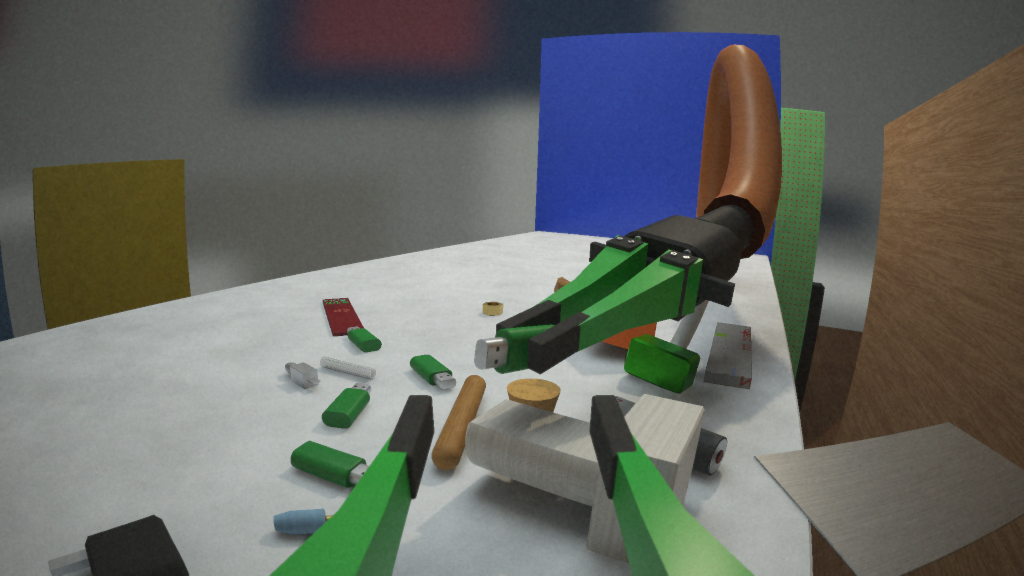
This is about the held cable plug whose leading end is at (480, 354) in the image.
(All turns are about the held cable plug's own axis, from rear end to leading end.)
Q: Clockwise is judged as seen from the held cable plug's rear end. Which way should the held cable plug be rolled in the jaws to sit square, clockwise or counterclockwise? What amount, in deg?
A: counterclockwise, 7°
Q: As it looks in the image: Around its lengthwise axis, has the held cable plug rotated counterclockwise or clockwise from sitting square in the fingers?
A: counterclockwise
